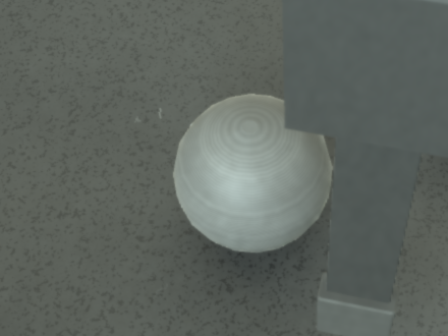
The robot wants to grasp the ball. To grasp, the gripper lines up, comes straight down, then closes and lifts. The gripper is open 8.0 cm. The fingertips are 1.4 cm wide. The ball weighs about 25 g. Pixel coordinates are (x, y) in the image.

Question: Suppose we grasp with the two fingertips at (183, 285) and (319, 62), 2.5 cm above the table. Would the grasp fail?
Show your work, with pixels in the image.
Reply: Way in: clear.
The fingers overlap it by 1.8 cm from their tips.
Width at the pads: 4.0 cm
Once gripped, the pads press on it about 10° from head-on.
Weight: about 25 g
Center of mass: (253, 173), 0.1 cm horizontally from the middle of where it's gripped
The pads can hold that.
Answer: No.
